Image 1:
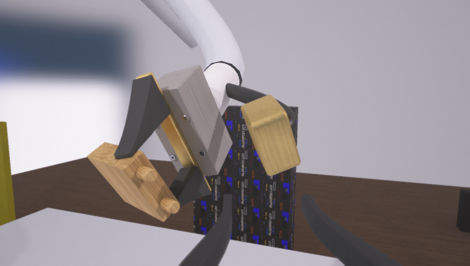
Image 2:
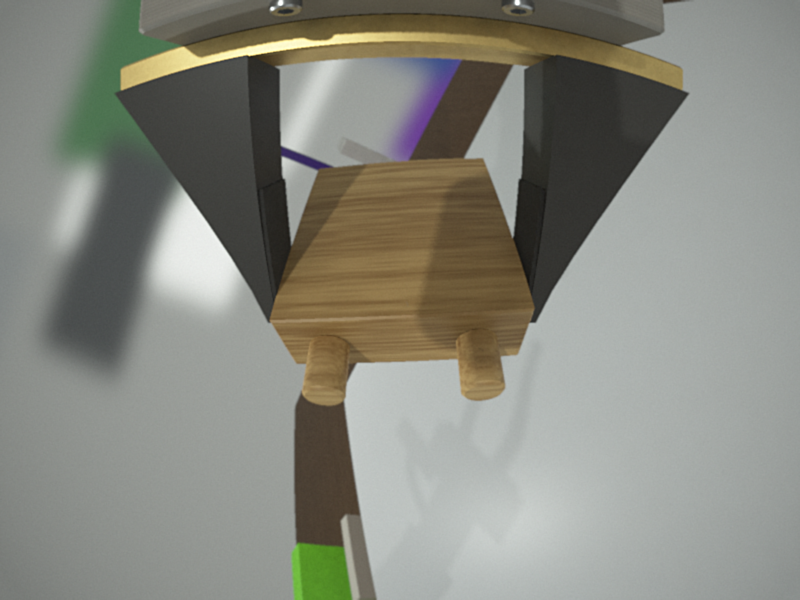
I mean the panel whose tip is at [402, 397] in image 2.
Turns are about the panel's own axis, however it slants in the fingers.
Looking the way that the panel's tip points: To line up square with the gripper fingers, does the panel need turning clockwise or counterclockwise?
Counterclockwise

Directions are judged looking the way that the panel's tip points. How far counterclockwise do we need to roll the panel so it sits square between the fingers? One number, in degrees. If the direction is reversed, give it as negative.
4.3

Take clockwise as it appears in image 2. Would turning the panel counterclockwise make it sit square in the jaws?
No
